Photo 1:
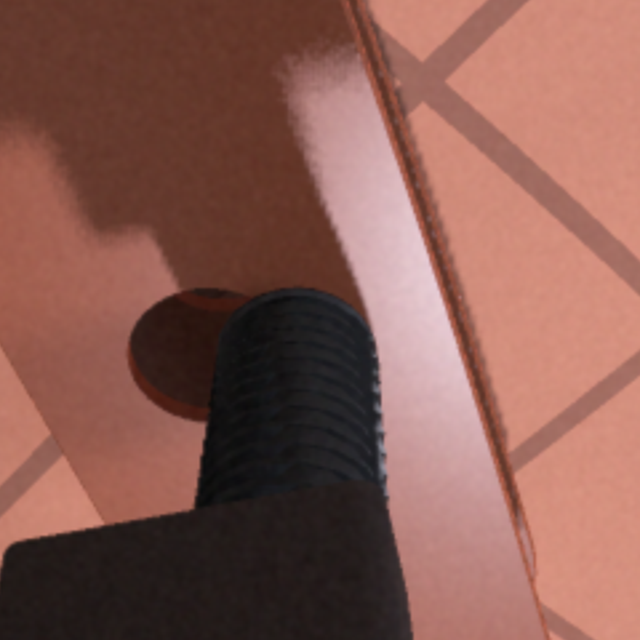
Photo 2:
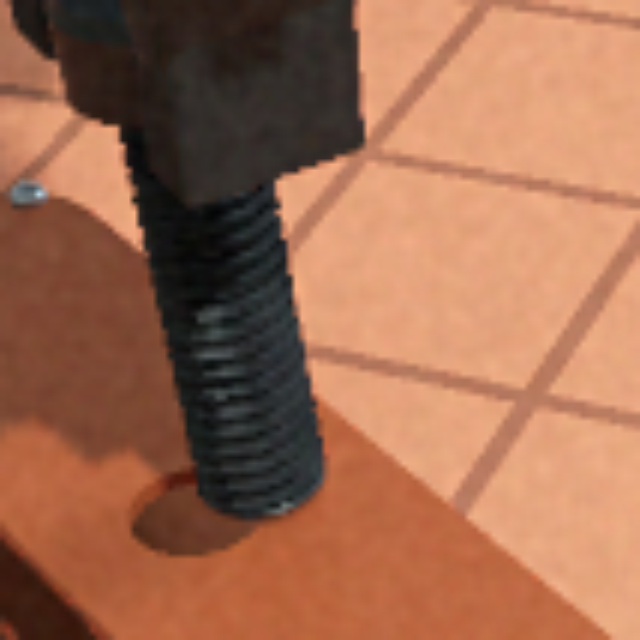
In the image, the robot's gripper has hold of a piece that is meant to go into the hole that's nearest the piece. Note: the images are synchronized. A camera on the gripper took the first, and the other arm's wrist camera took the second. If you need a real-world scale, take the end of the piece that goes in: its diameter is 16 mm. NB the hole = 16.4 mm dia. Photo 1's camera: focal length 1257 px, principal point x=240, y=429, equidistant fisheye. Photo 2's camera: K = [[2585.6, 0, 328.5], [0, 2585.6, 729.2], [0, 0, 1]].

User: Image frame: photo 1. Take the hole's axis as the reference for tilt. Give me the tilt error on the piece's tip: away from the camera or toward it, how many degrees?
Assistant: Away from the camera, 5°

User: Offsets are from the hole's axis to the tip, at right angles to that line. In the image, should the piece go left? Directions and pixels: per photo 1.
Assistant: Yes

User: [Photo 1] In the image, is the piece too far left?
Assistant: No

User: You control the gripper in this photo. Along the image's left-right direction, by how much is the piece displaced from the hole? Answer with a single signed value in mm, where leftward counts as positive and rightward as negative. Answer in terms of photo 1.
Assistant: -8.5 mm

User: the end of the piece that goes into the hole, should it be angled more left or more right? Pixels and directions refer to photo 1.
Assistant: left

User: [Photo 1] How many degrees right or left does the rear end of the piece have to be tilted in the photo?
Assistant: 2° right.

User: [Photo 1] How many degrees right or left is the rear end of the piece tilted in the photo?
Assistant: 2° left.

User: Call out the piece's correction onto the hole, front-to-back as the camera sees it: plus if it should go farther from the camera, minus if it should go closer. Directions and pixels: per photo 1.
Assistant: +1.3 mm

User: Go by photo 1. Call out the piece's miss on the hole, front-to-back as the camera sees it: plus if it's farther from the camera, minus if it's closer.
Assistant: -1.3 mm
